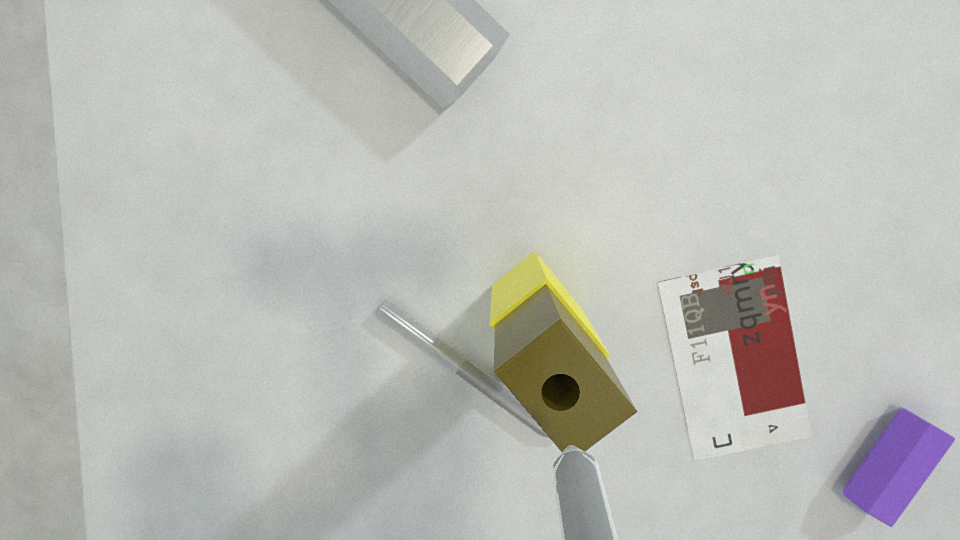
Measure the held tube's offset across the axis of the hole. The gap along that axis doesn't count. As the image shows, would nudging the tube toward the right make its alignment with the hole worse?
No

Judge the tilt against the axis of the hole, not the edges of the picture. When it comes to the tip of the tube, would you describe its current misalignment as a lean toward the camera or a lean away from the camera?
Toward

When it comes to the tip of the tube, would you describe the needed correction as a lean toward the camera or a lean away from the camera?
Away
